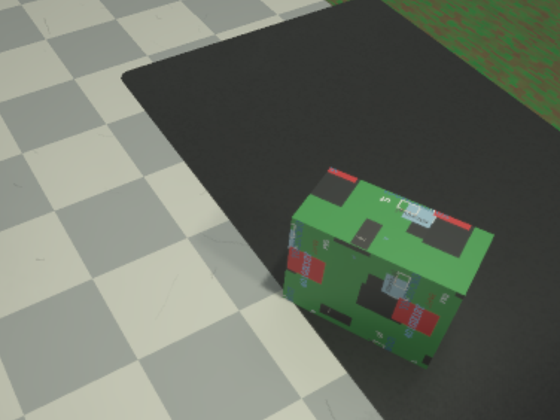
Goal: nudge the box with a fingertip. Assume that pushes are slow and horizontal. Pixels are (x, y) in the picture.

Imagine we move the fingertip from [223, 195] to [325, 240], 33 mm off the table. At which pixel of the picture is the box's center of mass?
[378, 269]

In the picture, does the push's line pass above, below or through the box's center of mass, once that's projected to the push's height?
Through it

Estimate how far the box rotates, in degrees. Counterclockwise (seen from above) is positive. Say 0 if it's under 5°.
0
